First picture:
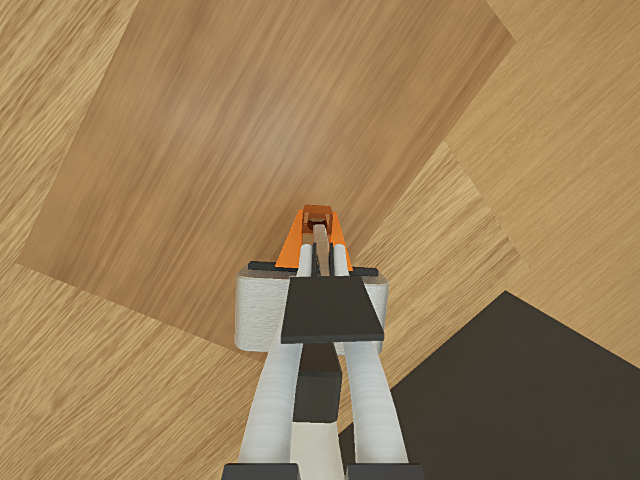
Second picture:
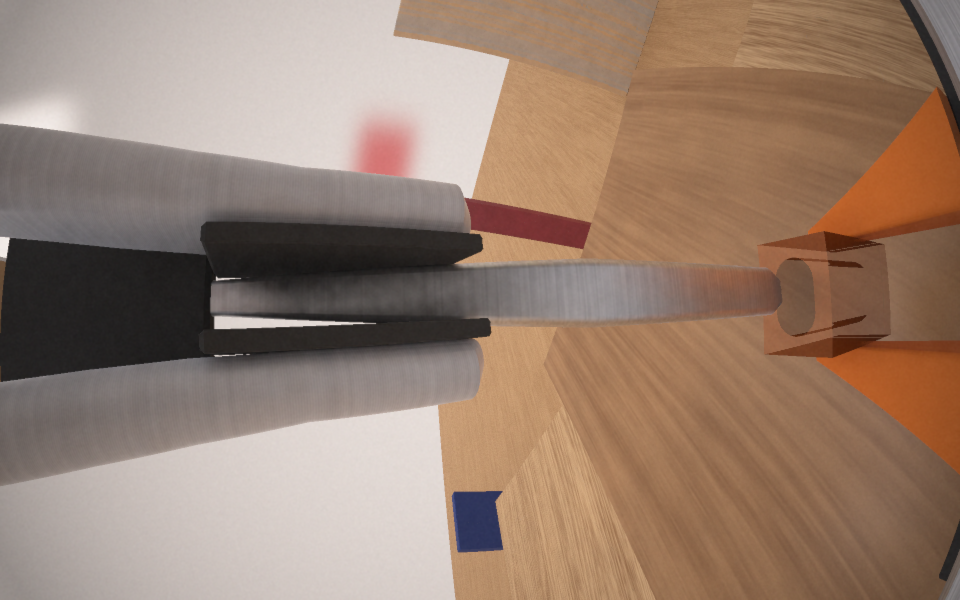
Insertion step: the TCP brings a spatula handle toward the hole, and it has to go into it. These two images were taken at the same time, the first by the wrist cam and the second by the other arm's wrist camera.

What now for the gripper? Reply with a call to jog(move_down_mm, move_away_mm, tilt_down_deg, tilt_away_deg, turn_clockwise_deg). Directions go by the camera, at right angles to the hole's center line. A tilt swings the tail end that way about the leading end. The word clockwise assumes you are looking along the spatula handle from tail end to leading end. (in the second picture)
jog(1.4, -0.8, 1, 2, 4)

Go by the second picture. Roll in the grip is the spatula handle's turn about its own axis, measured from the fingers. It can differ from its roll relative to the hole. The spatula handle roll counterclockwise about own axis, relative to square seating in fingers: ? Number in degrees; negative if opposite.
0

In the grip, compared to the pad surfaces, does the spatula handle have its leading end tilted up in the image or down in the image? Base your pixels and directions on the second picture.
down
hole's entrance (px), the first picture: (317, 224)
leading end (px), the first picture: (319, 225)
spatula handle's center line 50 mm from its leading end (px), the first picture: (321, 247)
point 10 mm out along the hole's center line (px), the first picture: (317, 227)
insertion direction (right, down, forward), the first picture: [-0.03, -0.29, 0.96]
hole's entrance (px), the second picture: (794, 297)
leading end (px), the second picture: (777, 291)
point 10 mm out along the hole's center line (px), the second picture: (769, 299)
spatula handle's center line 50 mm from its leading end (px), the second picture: (553, 293)
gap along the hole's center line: 5.6 mm
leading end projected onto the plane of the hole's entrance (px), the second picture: (791, 290)
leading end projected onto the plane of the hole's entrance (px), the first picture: (319, 223)
